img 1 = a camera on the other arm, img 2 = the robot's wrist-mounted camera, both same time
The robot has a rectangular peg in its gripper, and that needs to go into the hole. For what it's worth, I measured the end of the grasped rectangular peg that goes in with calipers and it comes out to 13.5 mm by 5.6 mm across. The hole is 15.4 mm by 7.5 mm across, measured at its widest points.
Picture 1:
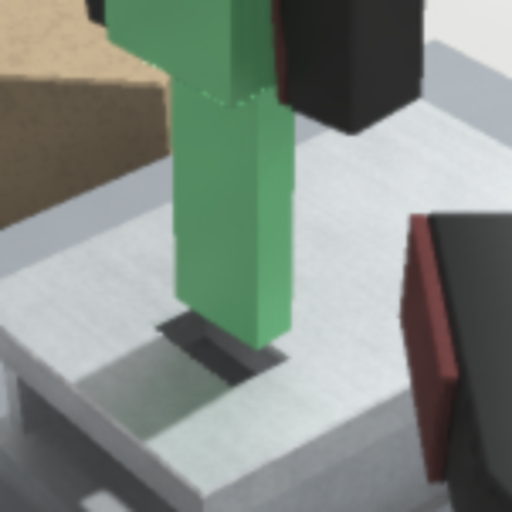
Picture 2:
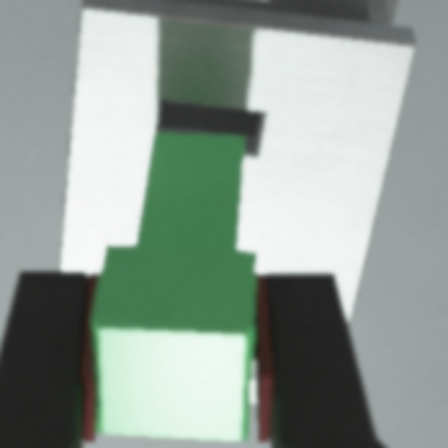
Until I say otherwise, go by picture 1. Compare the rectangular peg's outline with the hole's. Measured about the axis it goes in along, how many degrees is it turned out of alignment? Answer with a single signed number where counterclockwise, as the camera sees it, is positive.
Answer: +6.4 degrees

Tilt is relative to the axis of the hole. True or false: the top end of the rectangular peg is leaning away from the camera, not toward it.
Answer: False

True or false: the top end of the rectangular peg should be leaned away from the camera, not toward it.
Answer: True

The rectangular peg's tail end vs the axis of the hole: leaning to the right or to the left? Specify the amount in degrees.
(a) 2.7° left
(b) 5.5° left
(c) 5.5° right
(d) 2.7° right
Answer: d

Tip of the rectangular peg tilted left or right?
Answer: Left
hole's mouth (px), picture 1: (217, 340)
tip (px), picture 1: (232, 313)
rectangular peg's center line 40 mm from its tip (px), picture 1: (232, 9)
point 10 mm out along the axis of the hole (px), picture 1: (213, 269)
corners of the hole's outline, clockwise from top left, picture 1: (152, 323), (203, 299), (284, 358), (232, 384)
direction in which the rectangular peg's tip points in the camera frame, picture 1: [0.03, 0.84, 0.54]
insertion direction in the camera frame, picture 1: [0.08, 0.85, 0.52]
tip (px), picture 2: (198, 150)
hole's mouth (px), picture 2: (209, 129)
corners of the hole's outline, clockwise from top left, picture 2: (161, 102), (264, 113), (256, 155), (156, 144)
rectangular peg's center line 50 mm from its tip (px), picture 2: (172, 379)
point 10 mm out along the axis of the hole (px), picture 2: (209, 165)
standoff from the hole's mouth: 4 mm
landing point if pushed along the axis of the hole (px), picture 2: (199, 135)
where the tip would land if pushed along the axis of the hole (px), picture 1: (234, 341)

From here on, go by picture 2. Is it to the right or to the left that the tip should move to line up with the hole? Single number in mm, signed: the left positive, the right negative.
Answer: -2

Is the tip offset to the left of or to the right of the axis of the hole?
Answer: left
